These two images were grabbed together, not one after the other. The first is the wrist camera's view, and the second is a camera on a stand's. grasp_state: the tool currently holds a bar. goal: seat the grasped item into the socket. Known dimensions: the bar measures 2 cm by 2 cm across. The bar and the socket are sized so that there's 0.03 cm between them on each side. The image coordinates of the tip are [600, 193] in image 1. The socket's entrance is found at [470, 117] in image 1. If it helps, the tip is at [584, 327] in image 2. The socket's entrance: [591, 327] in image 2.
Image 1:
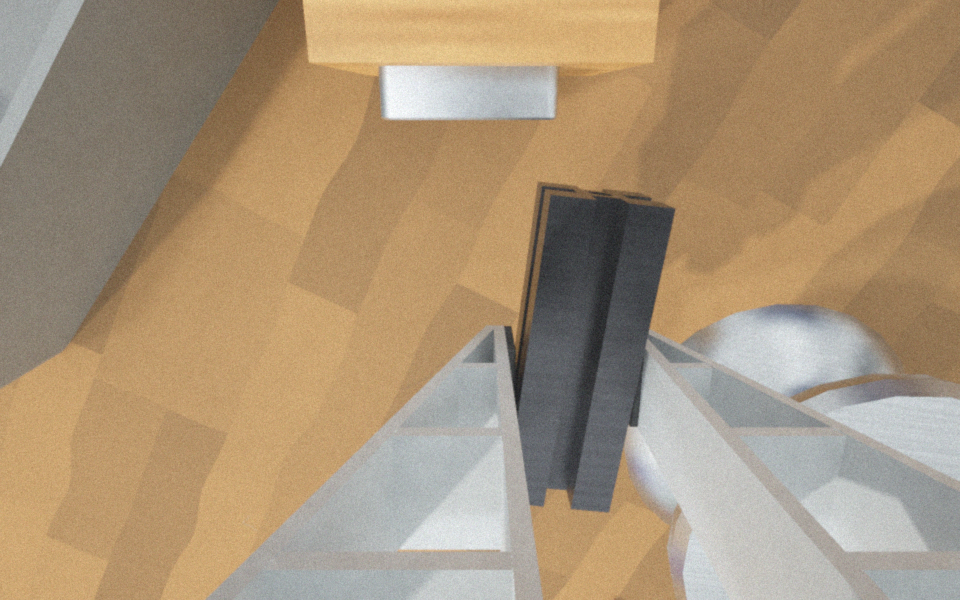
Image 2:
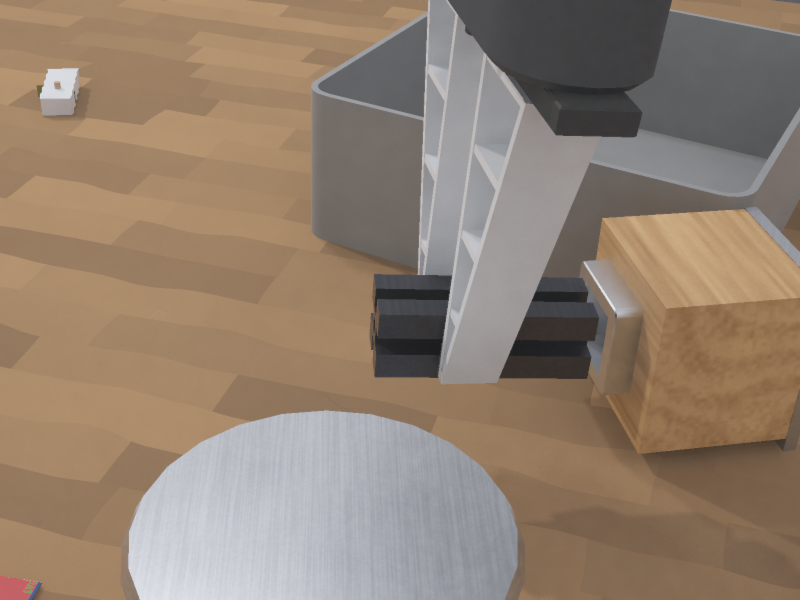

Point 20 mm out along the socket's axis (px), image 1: [471, 218]
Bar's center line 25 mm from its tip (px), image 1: [576, 326]
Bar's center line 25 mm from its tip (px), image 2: [495, 326]
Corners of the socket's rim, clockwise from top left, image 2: [584, 280], [608, 317], [598, 375], [576, 336]
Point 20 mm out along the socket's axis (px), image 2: [527, 332]
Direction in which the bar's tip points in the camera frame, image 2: [0.99, 0.02, 0.12]
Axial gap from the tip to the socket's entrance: 12 mm
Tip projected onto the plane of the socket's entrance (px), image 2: [626, 324]
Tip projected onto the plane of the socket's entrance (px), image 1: [605, 120]
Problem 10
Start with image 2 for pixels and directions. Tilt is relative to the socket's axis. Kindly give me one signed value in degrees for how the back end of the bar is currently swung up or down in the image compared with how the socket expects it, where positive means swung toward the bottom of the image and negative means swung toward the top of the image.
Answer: -5°
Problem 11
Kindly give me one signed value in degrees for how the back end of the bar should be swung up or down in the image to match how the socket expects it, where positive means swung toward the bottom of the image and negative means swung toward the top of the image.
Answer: +5°
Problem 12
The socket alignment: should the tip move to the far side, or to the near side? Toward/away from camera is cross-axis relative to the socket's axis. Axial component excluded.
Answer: Far side
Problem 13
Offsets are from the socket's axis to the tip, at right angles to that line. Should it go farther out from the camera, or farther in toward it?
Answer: Farther out from the camera, 28 mm.
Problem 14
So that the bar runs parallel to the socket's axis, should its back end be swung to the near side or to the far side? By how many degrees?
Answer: Near side, 4 degrees
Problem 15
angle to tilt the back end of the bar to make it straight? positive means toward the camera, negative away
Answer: +4°
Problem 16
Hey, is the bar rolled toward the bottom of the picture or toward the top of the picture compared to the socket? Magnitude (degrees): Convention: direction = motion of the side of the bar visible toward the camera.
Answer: 0 degrees
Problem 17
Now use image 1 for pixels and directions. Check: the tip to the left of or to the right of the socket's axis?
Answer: Right
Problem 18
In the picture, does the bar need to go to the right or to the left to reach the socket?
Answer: It needs to go to the left.
